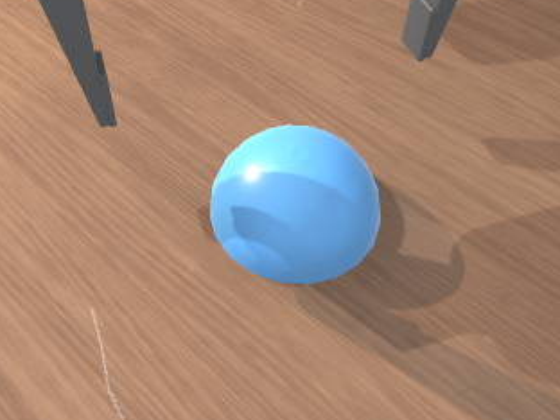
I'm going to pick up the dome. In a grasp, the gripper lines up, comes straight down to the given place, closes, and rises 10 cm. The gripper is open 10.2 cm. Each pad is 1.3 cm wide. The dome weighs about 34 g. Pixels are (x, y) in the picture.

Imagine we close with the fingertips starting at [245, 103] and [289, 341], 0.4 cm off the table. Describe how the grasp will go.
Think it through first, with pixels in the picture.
Way in: clear.
The fingers overlap it by 2.5 cm from their tips.
Width at the pads: 5.7 cm
Once gripped, the pads press on it about 15° from head-on.
Weight: about 34 g
Center of mass: [295, 189], 1.1 cm horizontally from the middle of where it's gripped
The pads can hold that.
Answer: It's held firmly, and lifts cleanly.
